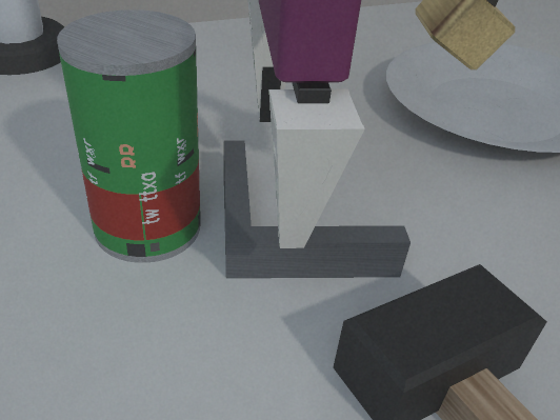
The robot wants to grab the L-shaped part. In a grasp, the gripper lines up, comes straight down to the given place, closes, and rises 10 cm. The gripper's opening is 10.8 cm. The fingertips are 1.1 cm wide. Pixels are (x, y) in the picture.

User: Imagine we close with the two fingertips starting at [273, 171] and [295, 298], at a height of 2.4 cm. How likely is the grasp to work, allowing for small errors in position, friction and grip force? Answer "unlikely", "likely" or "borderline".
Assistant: likely
